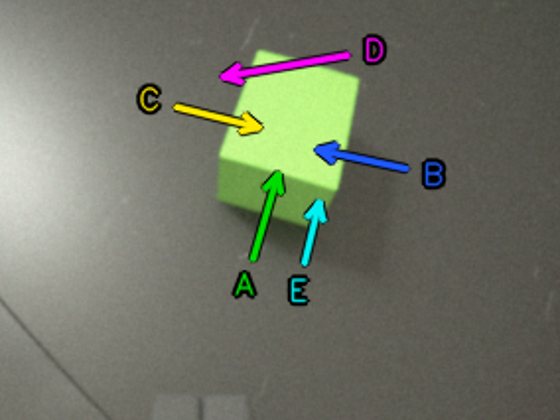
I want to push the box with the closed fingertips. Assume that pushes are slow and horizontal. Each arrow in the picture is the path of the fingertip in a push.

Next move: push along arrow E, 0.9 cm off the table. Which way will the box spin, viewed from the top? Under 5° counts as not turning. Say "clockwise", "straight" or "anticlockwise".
anticlockwise

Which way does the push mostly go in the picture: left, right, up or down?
up

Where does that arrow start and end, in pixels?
From (304, 263) to (319, 203)
